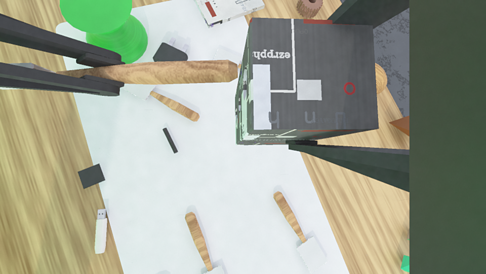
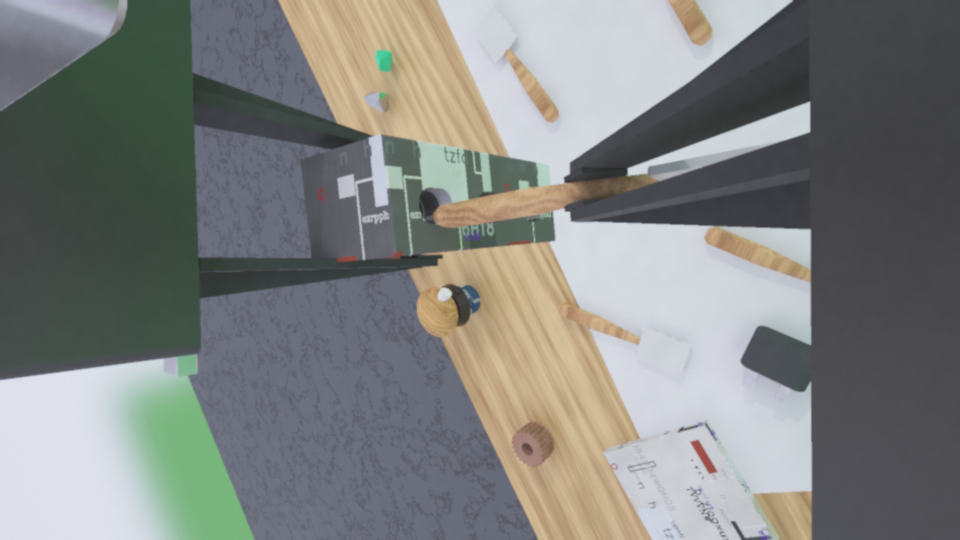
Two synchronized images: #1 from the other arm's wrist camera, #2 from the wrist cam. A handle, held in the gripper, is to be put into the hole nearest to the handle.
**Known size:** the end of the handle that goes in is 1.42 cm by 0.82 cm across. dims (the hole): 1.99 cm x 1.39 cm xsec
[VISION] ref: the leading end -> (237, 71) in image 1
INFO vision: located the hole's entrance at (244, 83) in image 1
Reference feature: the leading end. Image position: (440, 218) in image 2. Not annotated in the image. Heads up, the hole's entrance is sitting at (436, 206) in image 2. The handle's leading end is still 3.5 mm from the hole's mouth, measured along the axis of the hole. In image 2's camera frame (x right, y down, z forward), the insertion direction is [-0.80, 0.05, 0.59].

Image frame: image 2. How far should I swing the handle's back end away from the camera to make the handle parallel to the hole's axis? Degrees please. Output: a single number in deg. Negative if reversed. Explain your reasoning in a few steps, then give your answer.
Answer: Leading end at (440, 218)
50 mm back along its center line: (564, 195)
If it were straight, that would be at (561, 199)
The difference has a component of 4.2 px farther from the camera
At about 1.41 px/mm, that's 4.2 / 1.41 = 3.0 mm
Its back end leans asin(3.0 / 50) = 3° that way, so its leading end points closer to the camera
Answer: -3

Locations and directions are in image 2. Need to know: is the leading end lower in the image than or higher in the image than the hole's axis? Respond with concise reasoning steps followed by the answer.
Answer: Leading end at (440, 218), hole at (436, 206)
Gap along the axis ≈ 3.5 mm
Pushed straight in, it lands at (433, 219)
Its miss has a component of 12.2 px down in the image
Scale that way ≈ 2.65 px/mm
Offset = 12.2 / 2.65 = 4.6 mm
Answer: lower

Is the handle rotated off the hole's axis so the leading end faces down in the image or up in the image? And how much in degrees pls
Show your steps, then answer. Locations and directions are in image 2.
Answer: Leading end at (440, 218)
50 mm back along its center line: (564, 195)
If it were straight, that would be at (561, 199)
The difference has a component of 3.1 px up in the image
At about 3.2 px/mm, that's 3.1 / 3.2 = 1.0 mm
Its back end leans asin(1.0 / 50) = 1° that way, so its leading end points down in the image
Answer: down, 1°

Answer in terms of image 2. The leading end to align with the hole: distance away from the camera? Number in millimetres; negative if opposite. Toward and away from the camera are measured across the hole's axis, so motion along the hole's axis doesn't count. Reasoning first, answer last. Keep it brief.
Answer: Image 2: leading end at (440, 218), hole at (436, 206)
Image 1: leading end at (237, 71), hole at (244, 83)
Let g be the gap along the axis, d the offset away from image 2's camera, and s the offset downward in image 2
s ≈ 4.6 mm
In image 2 it looks 0.5 mm out along the axis: 0.76 g + 0.65 d - 0.01 s = 0.5
In image 1 it looks 3.4 mm out along the axis: 1.0 g + 0.08 d + 0.04 s = 3.4
Solving: g = 3.5 mm, d = -3.2 mm
Answer: 3.2
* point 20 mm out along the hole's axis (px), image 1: (201, 83)
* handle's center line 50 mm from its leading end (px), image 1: (126, 74)
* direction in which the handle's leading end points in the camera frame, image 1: [1.00, -0.04, 0.03]
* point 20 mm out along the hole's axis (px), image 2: (478, 198)
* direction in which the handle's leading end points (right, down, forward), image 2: [-0.83, 0.08, 0.55]
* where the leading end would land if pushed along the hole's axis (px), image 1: (245, 71)
